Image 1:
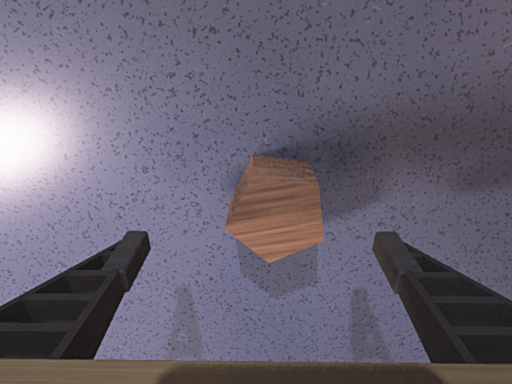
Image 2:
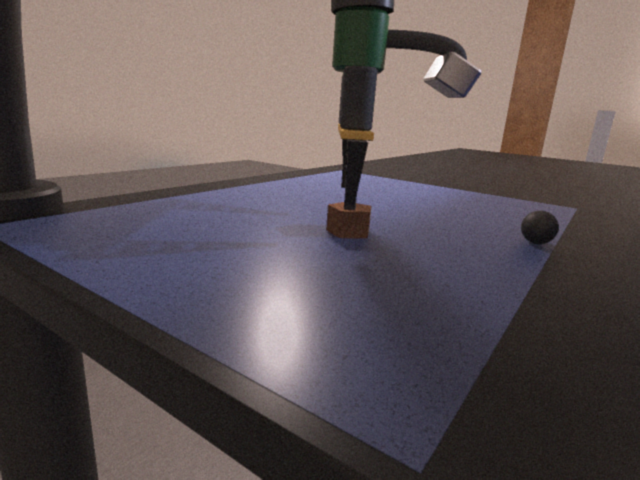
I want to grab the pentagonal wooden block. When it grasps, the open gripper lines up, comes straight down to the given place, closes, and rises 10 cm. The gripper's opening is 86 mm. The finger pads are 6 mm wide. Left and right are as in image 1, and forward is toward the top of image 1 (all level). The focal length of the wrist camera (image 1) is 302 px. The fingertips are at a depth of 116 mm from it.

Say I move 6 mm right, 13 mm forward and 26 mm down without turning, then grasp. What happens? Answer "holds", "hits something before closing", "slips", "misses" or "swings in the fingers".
holds

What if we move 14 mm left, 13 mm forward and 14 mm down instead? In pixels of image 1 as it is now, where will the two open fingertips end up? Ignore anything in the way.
[122, 193] and [333, 194]

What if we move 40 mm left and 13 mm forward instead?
[36, 209] and [269, 210]

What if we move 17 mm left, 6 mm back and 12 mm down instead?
[120, 234] and [320, 235]

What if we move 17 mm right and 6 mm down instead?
[197, 231] and [412, 232]
